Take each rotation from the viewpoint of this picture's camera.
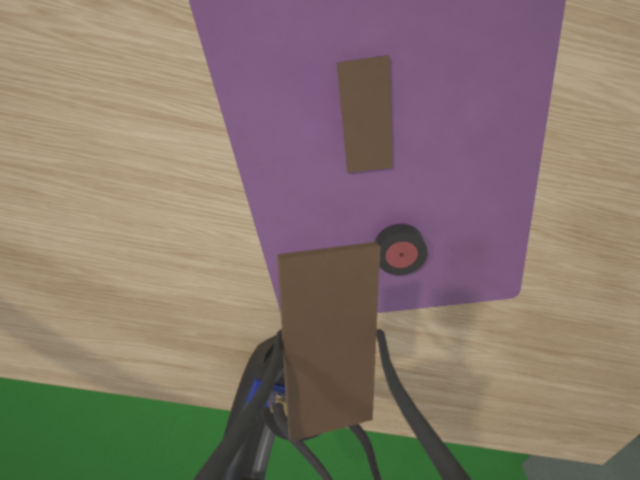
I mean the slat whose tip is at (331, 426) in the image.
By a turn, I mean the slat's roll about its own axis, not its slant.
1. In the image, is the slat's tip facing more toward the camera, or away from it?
away
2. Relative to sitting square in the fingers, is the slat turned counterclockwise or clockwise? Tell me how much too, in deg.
counterclockwise, 18°
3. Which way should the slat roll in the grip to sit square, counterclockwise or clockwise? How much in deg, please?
clockwise, 18°
